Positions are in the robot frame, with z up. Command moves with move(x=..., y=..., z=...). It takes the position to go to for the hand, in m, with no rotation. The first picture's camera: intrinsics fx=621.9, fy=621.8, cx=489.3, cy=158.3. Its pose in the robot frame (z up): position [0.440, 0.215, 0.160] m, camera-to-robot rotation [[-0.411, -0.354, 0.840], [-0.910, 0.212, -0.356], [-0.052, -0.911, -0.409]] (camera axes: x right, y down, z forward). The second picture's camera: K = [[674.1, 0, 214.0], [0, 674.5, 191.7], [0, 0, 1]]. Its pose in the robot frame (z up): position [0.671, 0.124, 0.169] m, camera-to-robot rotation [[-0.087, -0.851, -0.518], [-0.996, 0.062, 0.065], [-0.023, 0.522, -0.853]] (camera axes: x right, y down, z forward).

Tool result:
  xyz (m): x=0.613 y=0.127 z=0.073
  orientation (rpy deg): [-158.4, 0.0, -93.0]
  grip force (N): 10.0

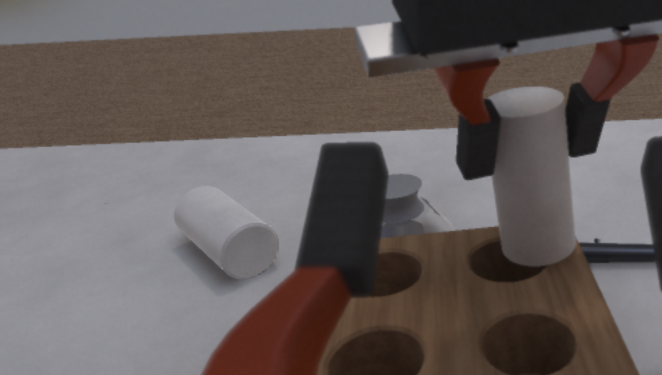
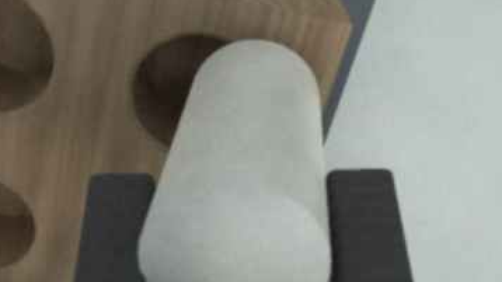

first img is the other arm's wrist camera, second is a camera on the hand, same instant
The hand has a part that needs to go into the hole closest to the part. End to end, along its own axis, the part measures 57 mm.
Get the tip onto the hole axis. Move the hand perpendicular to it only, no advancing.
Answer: move(x=0.614, y=0.140, z=0.073)

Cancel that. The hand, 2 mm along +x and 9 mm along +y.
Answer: move(x=0.615, y=0.136, z=0.073)
